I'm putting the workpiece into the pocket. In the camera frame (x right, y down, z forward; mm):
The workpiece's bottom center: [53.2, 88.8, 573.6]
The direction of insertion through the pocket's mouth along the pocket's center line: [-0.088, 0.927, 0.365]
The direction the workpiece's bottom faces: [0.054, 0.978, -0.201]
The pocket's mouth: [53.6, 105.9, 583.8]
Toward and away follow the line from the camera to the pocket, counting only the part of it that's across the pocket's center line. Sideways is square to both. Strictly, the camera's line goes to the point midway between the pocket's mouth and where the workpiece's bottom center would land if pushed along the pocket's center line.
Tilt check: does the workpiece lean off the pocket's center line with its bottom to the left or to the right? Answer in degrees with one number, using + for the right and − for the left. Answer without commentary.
12

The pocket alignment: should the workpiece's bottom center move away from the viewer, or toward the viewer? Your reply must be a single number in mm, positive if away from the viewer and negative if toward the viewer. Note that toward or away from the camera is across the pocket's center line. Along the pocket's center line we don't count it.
3.5

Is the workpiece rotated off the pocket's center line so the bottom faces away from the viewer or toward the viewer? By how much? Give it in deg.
32° toward

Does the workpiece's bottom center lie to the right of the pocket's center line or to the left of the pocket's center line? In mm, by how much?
1.6 mm left
